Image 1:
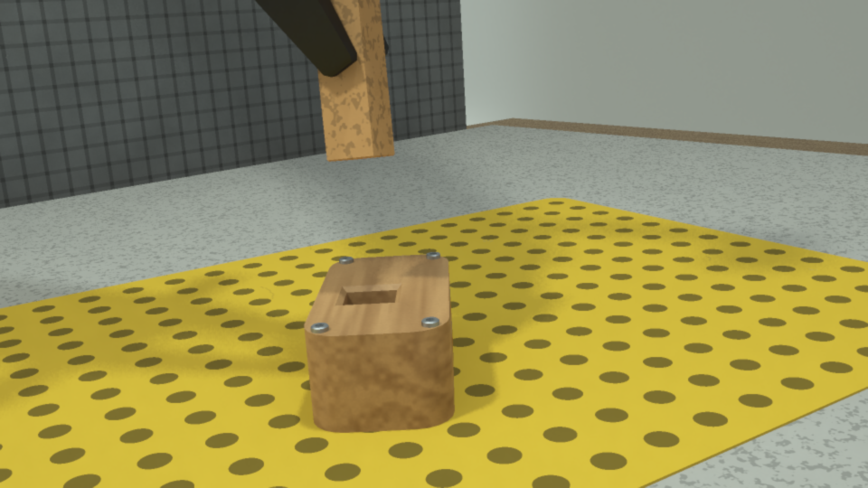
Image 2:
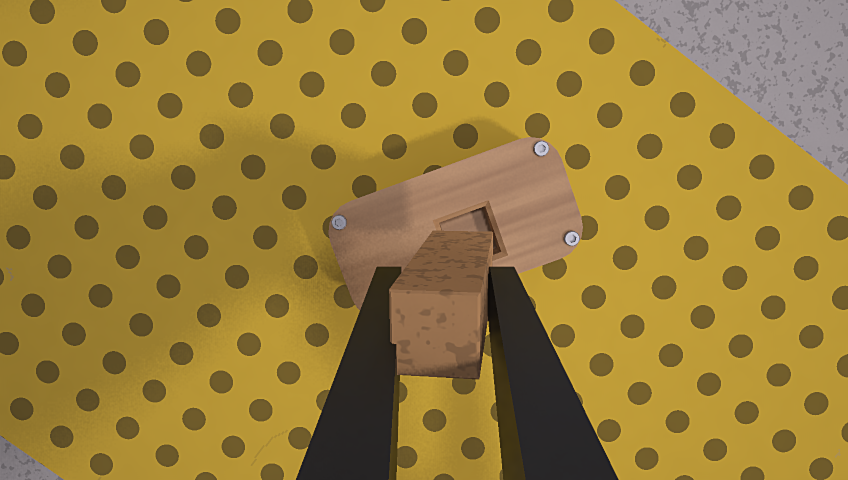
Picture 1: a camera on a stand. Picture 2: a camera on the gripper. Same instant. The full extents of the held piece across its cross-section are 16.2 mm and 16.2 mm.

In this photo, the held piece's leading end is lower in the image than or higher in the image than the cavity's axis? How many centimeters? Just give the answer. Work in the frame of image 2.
lower, 0.14 cm

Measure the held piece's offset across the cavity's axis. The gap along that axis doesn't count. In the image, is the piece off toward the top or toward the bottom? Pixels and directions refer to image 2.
Bottom

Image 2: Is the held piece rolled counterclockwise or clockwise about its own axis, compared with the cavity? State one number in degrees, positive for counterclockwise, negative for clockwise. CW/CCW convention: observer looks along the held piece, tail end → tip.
-20

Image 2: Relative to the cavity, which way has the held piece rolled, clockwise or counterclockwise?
clockwise

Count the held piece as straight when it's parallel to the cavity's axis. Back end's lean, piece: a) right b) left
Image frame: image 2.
b

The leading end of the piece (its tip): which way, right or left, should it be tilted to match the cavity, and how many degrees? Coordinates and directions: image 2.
Left, 8°

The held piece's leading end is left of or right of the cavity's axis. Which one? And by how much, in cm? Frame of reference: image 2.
left, 0.49 cm

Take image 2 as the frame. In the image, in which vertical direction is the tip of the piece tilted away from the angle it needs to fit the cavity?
Up

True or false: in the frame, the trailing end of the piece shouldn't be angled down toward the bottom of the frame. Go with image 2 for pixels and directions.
True
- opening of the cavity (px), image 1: [369, 294]
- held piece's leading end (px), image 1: [361, 158]
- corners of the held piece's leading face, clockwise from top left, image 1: [329, 161], [373, 157], [393, 155], [350, 159]
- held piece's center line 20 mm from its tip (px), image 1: [355, 95]
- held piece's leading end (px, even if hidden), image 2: [462, 260]
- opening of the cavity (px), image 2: [470, 237]
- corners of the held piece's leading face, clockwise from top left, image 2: [434, 231], [491, 233], [490, 288], [434, 286]
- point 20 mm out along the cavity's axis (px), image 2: [474, 244]
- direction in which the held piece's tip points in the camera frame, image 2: [0.15, -0.20, 0.97]
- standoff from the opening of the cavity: 4.38 cm
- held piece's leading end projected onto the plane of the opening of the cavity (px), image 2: [456, 241]
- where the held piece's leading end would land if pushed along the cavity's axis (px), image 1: [371, 289]

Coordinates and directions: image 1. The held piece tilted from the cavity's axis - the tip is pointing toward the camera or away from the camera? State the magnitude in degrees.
toward, 9°

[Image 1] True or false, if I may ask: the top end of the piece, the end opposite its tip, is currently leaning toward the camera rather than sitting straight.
False
